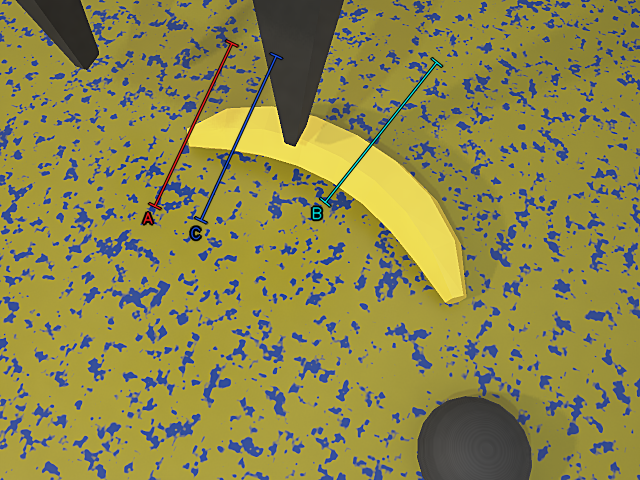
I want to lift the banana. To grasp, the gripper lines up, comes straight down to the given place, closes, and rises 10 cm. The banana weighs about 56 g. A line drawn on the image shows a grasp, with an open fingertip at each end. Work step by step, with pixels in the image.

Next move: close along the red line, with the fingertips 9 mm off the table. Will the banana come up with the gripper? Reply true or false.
Open fingertips: (154, 206) and (231, 43)
Way in: clear.
The fingers overlap it by 3 mm from their tips.
They meet a corner or a slope.
That's too steep for friction to hold.
Answer: false
